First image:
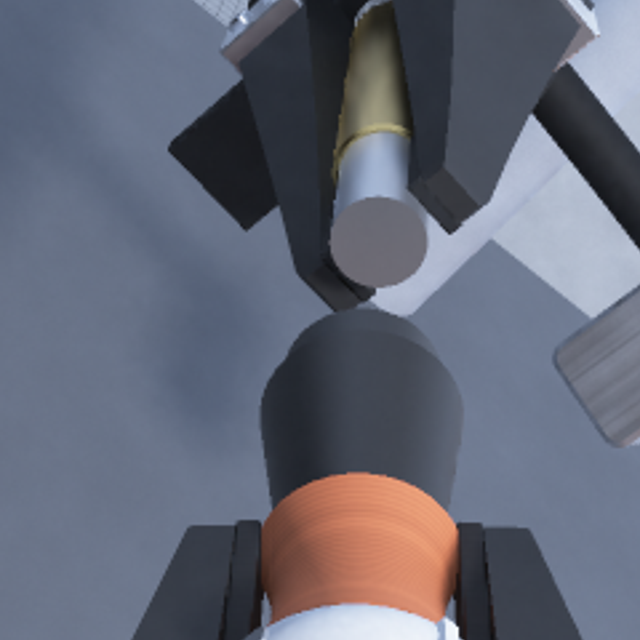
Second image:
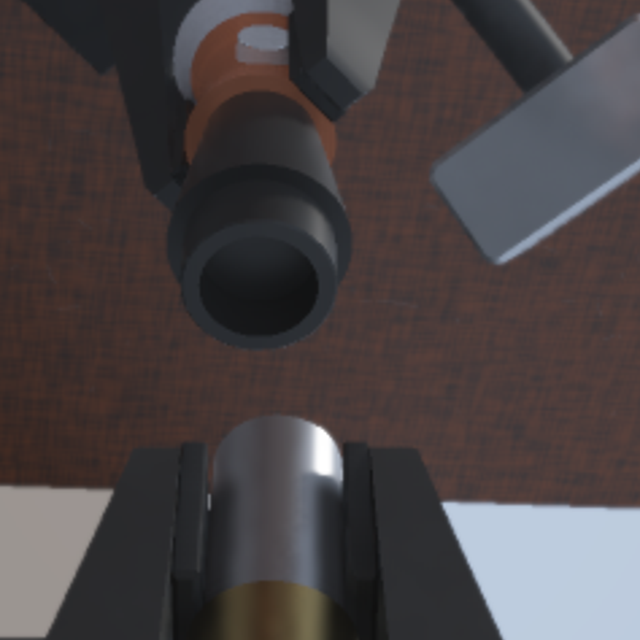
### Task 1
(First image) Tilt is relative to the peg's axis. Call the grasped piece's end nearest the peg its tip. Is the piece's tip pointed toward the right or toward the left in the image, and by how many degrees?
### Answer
Toward the left, 2°
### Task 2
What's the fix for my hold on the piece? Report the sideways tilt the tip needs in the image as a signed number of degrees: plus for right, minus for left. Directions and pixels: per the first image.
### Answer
2°
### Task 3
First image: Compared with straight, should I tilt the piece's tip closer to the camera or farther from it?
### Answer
Farther from the camera.
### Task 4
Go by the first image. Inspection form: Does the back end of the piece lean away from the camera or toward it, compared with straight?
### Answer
The back end leans 3° away from the camera.
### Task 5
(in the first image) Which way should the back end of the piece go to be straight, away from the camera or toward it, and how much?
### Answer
Toward the camera, 3 degrees.
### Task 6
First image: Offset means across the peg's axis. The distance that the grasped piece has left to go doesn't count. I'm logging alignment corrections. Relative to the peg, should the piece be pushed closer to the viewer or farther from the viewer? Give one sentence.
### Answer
It should be pushed closer to the viewer.
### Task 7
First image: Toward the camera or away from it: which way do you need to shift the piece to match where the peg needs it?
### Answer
Toward
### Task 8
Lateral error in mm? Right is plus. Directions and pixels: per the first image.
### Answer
-0.7 mm
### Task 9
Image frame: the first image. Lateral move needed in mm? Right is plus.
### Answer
0.7 mm
